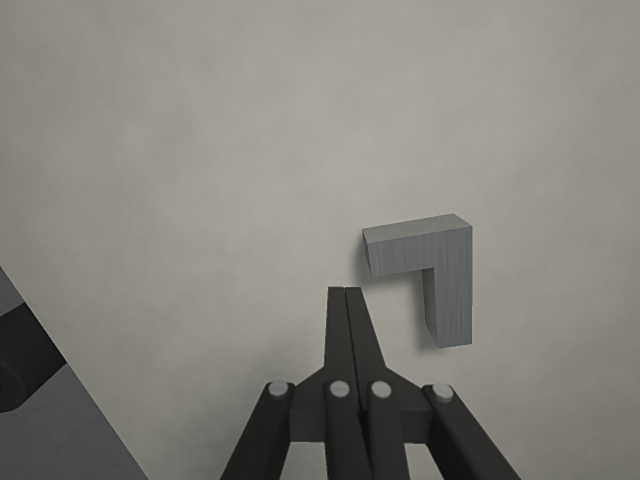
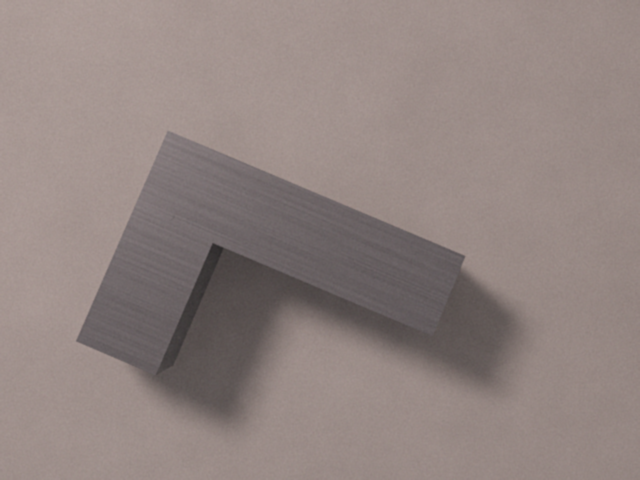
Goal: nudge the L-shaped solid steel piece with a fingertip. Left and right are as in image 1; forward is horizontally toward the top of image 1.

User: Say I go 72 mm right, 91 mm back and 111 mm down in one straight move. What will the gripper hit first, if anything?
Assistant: Nothing
